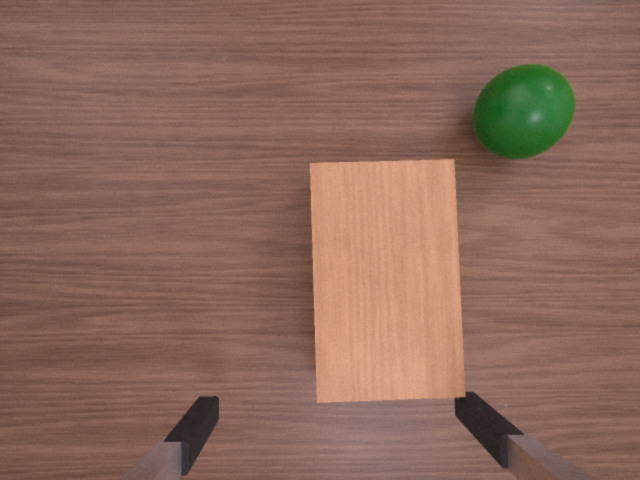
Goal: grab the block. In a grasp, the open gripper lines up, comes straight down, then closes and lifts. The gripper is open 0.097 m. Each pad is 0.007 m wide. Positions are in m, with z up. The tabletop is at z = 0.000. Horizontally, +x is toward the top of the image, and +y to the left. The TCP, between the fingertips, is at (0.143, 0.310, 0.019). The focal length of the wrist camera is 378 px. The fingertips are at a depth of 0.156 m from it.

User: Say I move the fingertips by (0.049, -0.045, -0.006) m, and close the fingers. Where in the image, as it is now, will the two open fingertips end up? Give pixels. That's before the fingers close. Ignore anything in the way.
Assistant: (328, 287) and (548, 284)

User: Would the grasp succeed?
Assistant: No
